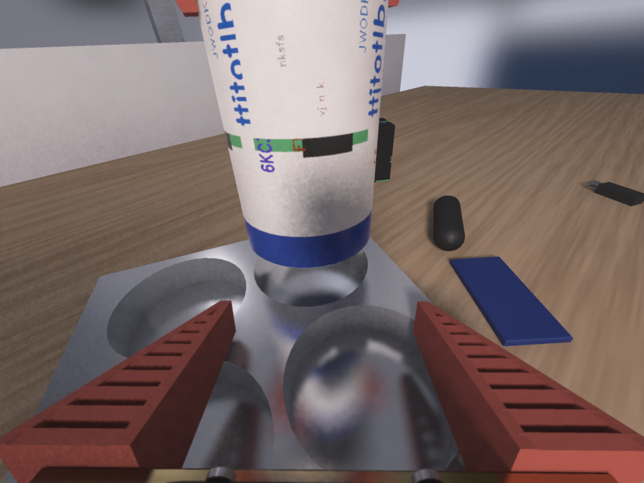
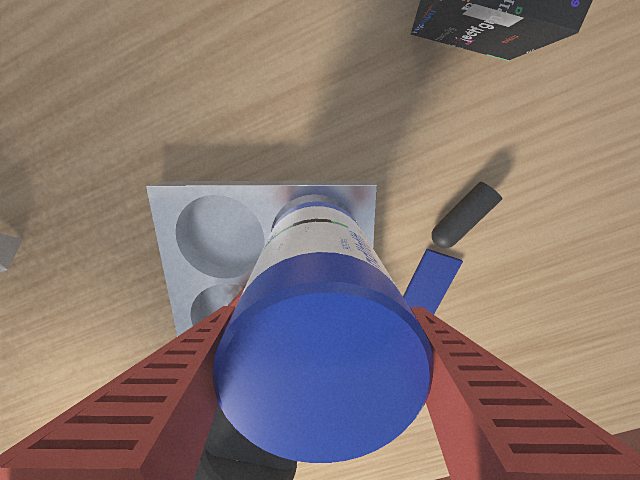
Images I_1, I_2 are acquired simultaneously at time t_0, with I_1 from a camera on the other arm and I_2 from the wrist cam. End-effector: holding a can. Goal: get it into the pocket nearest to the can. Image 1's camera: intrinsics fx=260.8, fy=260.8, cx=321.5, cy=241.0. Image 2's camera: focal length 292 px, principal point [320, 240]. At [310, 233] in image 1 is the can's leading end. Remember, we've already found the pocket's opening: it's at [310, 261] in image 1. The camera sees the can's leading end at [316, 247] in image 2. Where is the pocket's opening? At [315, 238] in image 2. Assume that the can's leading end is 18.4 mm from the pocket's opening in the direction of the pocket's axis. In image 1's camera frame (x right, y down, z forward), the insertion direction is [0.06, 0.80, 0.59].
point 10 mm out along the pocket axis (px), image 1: [309, 247]
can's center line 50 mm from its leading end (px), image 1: [302, 128]
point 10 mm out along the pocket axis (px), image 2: [314, 243]
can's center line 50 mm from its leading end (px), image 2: [318, 282]
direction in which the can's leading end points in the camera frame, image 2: [-0.03, -0.30, 0.95]
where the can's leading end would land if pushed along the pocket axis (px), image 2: [316, 238]
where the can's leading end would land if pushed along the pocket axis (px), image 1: [312, 260]

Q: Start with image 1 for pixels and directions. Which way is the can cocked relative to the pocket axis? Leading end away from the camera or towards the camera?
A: towards

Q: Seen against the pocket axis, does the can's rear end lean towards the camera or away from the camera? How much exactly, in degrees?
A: away, 3°

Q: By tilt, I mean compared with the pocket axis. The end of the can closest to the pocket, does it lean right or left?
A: It leans left.

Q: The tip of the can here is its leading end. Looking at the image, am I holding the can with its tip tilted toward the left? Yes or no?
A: Yes

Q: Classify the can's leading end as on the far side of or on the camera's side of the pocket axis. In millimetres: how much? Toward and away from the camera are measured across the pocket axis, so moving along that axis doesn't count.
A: far side, 0.7 mm

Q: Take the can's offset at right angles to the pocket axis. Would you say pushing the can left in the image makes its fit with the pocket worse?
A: No

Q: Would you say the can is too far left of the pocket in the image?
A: No
